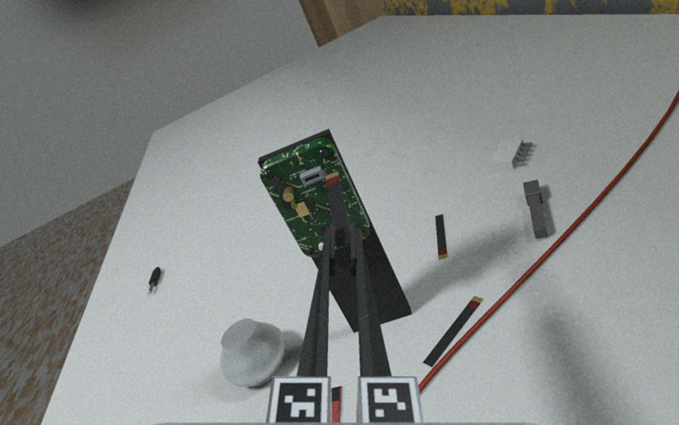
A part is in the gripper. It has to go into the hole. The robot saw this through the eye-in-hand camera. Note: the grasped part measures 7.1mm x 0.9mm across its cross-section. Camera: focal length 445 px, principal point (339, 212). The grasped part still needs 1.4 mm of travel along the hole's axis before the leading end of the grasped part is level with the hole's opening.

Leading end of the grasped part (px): (331, 174)
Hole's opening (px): (312, 178)
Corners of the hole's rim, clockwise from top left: (304, 179), (318, 173), (320, 177), (306, 182)
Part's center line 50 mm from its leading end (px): (342, 231)
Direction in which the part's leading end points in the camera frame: [-0.10, -0.57, 0.82]
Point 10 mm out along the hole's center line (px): (311, 186)
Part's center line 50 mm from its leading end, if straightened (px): (332, 224)
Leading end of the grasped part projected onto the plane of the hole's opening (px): (331, 173)
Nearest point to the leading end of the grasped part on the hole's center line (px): (312, 179)
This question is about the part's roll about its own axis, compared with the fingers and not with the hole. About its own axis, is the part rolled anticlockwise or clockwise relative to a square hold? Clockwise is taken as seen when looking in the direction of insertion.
Anticlockwise
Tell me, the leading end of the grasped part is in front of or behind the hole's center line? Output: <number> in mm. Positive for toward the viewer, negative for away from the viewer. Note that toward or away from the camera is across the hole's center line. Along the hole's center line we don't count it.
3.4
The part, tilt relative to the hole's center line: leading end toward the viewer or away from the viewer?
Toward
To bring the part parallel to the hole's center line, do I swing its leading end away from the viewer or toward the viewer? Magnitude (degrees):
Away, 4.1°
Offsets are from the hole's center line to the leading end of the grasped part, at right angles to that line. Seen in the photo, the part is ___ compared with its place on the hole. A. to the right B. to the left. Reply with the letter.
A
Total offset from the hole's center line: 10.8 mm
